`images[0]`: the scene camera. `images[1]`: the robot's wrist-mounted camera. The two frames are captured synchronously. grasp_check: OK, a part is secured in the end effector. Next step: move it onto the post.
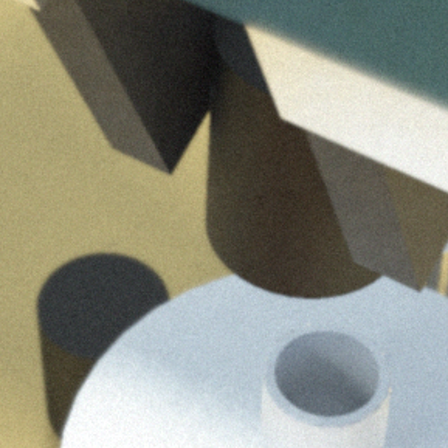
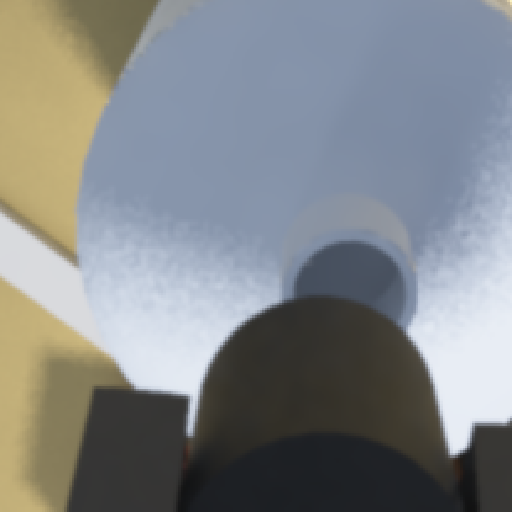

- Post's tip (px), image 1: (327, 373)
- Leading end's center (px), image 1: (304, 225)
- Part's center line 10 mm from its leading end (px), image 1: (311, 151)
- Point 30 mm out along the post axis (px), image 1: (340, 182)
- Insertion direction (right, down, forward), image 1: [0.05, 0.69, 0.72]
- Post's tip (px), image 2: (349, 295)
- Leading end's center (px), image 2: (317, 413)
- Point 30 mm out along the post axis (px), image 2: (362, 461)
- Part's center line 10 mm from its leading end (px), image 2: (318, 472)
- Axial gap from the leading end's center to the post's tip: 22.3 mm
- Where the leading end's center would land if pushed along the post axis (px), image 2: (315, 297)
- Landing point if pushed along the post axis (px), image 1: (297, 363)
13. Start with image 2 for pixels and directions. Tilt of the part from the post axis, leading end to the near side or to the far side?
Far side
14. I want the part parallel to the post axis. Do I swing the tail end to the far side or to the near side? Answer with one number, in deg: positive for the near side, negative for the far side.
-4
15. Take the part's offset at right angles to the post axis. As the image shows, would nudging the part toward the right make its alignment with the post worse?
No
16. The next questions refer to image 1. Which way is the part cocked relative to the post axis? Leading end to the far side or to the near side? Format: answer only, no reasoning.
Near side
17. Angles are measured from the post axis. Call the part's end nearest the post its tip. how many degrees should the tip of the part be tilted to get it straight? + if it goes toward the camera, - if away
-4°
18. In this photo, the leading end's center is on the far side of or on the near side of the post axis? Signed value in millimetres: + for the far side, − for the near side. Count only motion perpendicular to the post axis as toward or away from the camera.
0.9
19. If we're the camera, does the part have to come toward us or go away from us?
toward us
